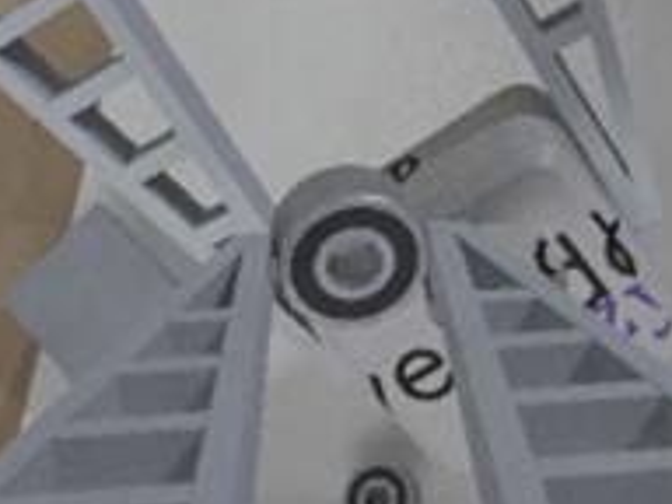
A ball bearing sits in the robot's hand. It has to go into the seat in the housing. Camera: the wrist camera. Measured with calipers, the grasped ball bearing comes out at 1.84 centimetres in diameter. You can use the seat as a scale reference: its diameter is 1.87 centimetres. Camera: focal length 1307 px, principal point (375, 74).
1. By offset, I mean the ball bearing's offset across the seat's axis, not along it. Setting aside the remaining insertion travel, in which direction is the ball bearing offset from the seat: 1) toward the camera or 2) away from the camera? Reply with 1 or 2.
1
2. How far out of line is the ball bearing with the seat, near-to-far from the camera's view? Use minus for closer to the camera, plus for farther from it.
-10.5 mm
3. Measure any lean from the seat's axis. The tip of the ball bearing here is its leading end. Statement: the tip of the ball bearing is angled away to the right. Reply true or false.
false
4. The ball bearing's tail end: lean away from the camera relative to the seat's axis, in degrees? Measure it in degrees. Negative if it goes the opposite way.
1
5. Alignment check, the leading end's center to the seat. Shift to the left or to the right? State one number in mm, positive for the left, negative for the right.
-18.9
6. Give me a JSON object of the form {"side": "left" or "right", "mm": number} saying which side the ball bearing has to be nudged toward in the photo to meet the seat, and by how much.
{"side": "right", "mm": 18.9}
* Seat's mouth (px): (495, 287)
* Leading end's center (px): (343, 230)
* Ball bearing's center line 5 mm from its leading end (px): (350, 251)
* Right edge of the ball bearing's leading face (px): (415, 220)
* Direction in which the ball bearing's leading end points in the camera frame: [-0.19, -0.39, 0.90]
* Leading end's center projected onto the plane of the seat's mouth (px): (344, 221)
